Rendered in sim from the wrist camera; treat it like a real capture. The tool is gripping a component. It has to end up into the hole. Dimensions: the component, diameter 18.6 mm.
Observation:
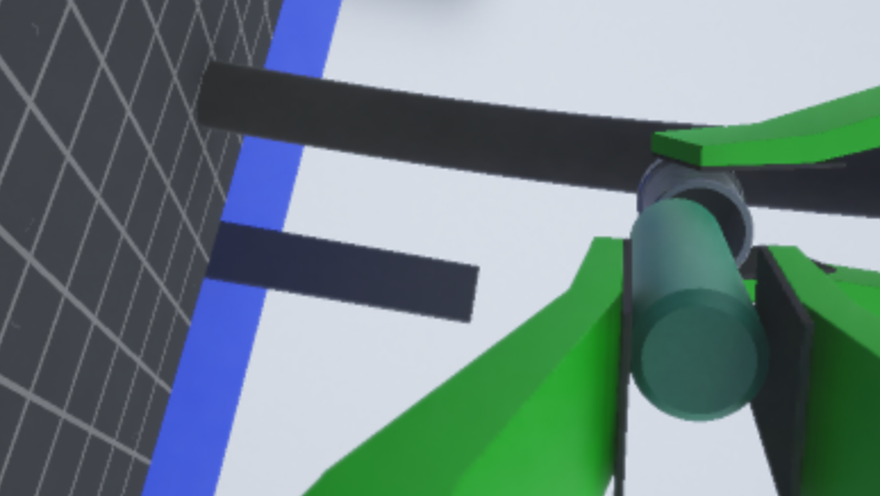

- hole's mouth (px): (699, 232)
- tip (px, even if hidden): (675, 242)
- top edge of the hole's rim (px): (700, 187)
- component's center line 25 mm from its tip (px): (681, 274)
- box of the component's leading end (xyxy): [637, 205, 712, 277]
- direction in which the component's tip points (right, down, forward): [0.12, -0.18, 0.98]
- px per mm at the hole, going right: 4.8
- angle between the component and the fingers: 0°
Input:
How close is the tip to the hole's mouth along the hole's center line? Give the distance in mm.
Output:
Can't tell exactly from nearly end-on: about 8 to 29 mm. A look from the side would help.
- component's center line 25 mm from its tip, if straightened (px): (681, 274)
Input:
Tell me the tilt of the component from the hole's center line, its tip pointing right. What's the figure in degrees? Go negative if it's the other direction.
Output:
0
